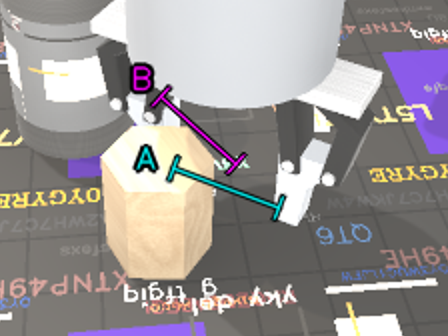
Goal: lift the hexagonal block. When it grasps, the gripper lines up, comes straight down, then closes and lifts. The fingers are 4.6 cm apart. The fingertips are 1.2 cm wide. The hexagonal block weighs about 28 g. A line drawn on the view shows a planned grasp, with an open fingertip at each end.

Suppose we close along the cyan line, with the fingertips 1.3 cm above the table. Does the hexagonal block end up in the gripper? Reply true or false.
false
